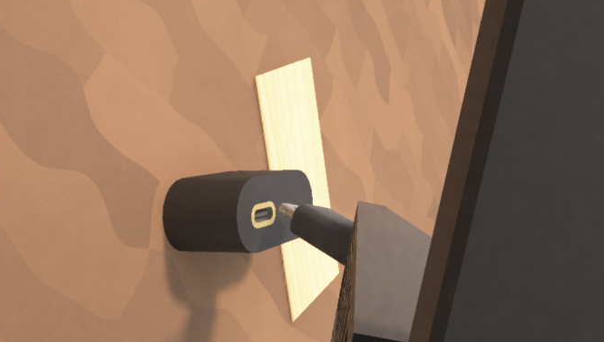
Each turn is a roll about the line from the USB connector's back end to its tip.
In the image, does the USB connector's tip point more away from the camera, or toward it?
away
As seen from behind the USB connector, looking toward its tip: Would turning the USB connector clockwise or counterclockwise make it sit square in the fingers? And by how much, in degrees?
counterclockwise, 11°
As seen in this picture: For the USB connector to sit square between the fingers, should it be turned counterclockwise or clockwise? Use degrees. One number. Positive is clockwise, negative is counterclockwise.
-11
